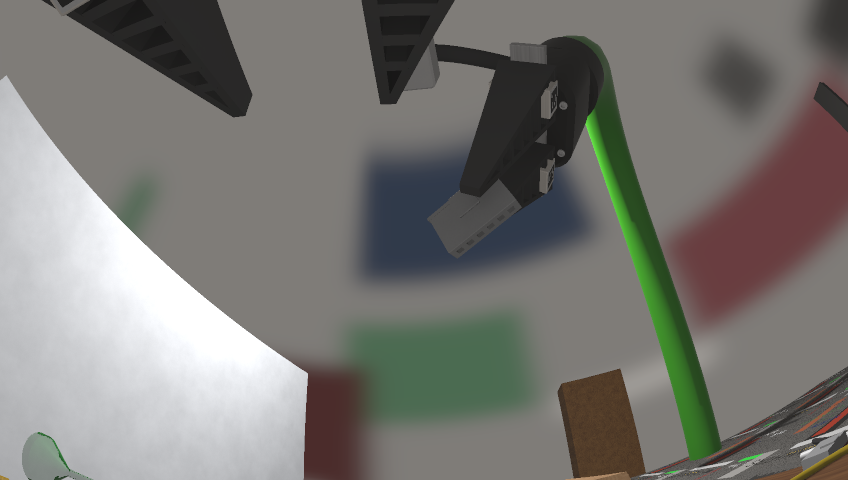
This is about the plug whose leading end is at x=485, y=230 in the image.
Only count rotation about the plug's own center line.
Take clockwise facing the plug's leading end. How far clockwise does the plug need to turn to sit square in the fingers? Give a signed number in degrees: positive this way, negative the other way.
+28
